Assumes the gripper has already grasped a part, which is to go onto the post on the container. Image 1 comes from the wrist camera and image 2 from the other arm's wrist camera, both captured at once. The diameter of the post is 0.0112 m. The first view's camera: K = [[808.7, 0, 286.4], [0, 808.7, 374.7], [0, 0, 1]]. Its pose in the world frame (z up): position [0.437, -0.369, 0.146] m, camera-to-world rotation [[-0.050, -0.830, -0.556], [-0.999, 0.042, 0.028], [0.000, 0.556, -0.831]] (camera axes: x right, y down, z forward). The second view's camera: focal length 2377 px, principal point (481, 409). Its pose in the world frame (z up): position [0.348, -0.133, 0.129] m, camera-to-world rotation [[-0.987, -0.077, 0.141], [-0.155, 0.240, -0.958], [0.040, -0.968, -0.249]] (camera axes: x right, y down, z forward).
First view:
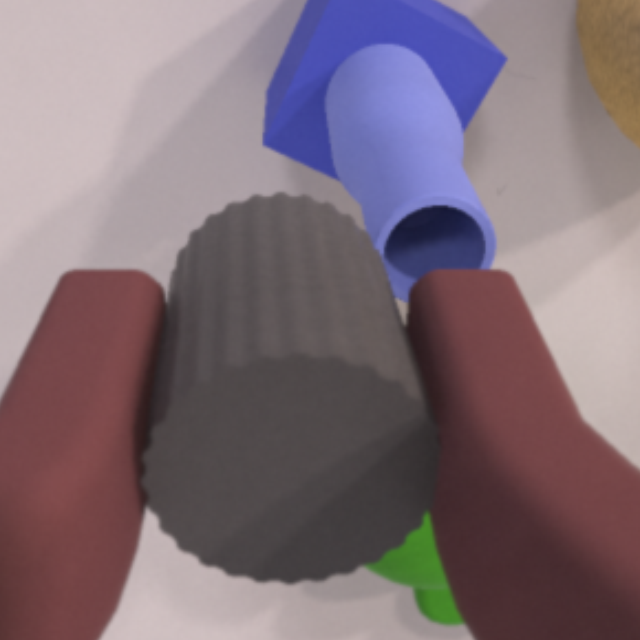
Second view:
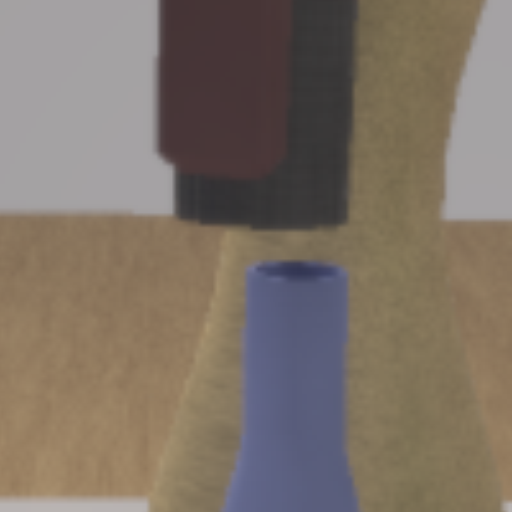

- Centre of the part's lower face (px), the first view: (278, 295)
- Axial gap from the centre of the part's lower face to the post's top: 8 mm
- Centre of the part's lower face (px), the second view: (261, 218)
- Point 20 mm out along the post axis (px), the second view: (301, 85)
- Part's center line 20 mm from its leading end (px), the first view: (291, 450)
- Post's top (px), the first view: (434, 253)
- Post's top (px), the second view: (297, 270)
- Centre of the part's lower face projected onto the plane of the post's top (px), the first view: (279, 253)
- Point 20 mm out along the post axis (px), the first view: (477, 376)

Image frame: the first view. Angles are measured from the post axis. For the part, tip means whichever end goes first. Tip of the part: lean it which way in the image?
Right
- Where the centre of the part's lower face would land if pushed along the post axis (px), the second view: (260, 294)
